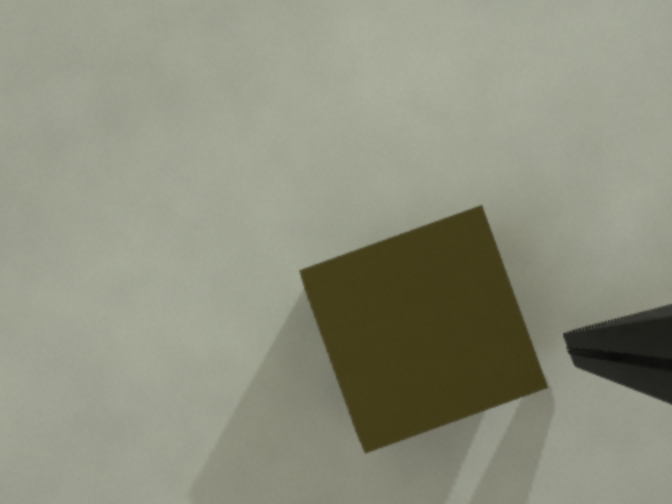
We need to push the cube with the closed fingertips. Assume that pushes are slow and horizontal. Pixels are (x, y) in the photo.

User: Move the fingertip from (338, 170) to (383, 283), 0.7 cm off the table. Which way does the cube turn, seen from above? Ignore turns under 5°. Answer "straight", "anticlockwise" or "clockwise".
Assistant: straight
